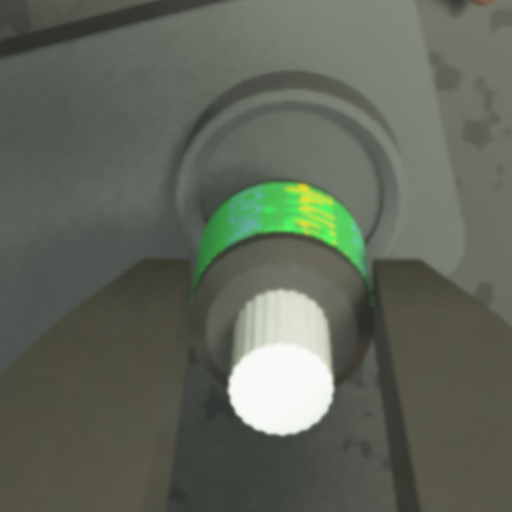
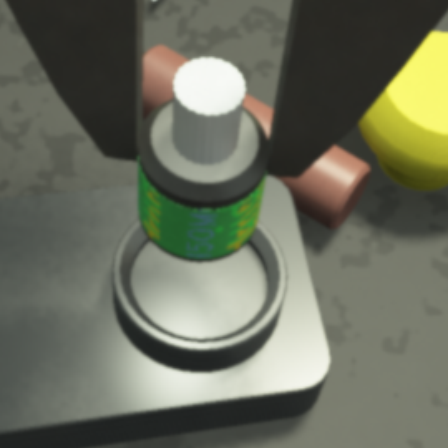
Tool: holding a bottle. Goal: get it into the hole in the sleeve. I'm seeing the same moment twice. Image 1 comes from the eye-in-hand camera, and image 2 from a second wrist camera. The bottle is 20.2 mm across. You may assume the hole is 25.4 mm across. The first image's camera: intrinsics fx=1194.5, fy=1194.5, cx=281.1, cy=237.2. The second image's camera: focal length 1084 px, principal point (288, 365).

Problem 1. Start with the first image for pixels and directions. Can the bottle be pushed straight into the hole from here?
Yes. It's lined up and straight, so push it straight in.
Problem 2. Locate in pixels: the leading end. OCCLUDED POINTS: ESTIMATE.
(281, 249)
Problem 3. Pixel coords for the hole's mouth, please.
(291, 204)
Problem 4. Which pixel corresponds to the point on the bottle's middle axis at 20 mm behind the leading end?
(281, 324)
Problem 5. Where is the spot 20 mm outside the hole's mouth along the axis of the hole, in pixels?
(293, 264)
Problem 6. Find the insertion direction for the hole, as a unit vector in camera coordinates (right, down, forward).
[0.00, -0.40, 0.92]
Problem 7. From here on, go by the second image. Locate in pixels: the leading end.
(198, 217)
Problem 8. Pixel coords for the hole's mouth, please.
(200, 271)
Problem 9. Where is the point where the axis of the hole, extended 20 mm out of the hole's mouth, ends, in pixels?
(207, 211)
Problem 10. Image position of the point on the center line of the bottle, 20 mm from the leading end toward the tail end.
(204, 145)
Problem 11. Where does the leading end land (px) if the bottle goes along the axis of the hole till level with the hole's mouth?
(193, 267)
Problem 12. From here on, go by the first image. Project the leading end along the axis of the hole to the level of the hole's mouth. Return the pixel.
(281, 199)
